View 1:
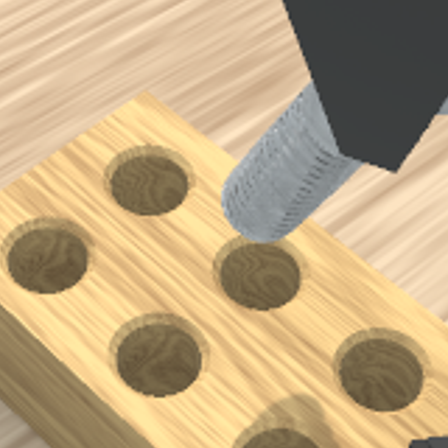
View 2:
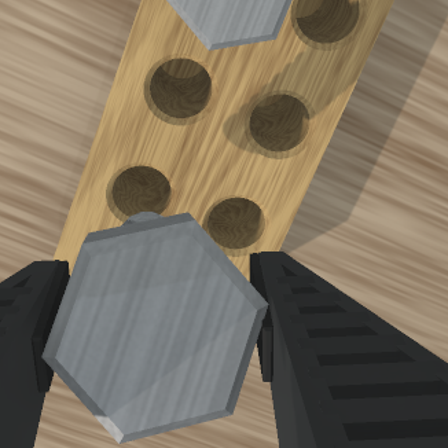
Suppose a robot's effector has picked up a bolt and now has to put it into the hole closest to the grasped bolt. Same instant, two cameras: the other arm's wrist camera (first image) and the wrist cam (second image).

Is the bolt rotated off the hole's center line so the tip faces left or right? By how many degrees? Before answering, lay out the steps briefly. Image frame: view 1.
Tip at [258, 204]
30 mm back along its center line: [310, 150]
If it were straight, that would be at [269, 118]
The difference has a component of 45.1 px right
At about 4.69 px/mm, that's 45.1 / 4.69 = 9.6 mm
Its back end leans asin(9.6 / 30) = 19° that way, so its tip points left
Final answer: left, 19°

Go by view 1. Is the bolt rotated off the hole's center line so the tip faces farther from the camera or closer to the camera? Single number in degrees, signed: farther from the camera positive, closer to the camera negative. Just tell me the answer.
11

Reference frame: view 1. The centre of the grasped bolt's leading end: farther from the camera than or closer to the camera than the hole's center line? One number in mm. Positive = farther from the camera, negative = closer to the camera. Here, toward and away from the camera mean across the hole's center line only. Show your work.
View 1: tip at [258, 204], hole at [261, 271]
View 2: tip at [147, 243], hole at [141, 195]
Let g be the gap along the axis, d the offset away from view 1's camera, and s the offset to the right in view 1
s ≈ -2.6 mm
In view 1 it looks 15.3 mm out along the axis: 0.58 g + 0.81 d + 0.01 s = 15.3
In view 2 it looks 4.0 mm across the axis (right is positive): -0.89 d - 0.46 s = 4.0
Solving: g = 30.8 mm, d = -3.2 mm
Final answer: -3.2
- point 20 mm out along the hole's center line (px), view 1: [267, 223]
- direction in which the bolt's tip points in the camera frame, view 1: [-0.35, 0.41, 0.84]
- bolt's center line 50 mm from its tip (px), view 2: [151, 276]
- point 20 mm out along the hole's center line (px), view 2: [137, 222]
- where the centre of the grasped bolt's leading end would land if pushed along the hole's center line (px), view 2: [152, 199]
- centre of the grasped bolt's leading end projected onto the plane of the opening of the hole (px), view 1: [249, 280]

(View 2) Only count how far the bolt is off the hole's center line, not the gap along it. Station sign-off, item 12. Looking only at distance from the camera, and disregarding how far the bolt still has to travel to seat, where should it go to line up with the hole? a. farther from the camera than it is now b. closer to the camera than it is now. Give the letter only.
b

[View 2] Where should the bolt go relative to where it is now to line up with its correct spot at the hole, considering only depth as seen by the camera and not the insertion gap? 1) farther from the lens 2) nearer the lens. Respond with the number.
2
